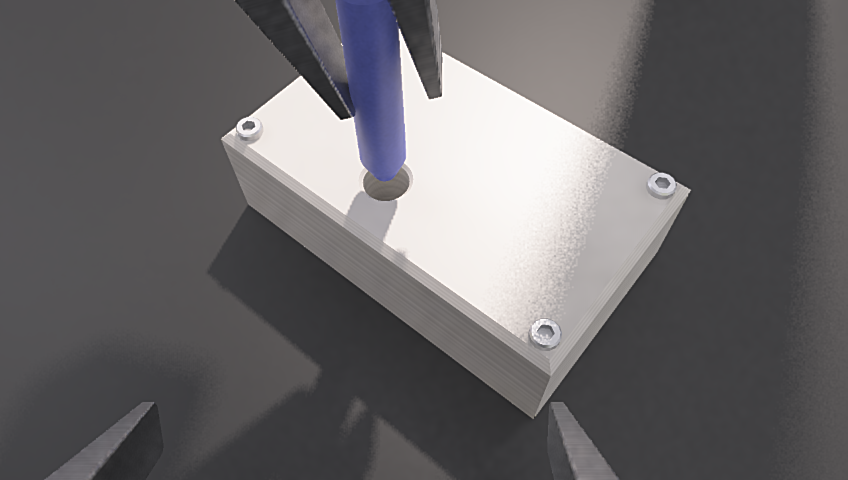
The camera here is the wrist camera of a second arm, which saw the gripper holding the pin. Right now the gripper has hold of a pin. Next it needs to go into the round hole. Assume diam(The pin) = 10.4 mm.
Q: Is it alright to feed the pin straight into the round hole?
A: Yes. It's lined up and straight, so slide it straight in.
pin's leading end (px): (385, 172)
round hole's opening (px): (385, 179)
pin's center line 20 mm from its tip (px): (378, 111)
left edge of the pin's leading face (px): (373, 173)
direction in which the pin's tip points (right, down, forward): [0.02, 0.53, 0.85]
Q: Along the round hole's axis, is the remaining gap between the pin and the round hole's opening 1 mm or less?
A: no
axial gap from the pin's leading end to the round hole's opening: 3 mm
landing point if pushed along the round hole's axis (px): (385, 179)
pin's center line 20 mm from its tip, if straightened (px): (378, 111)
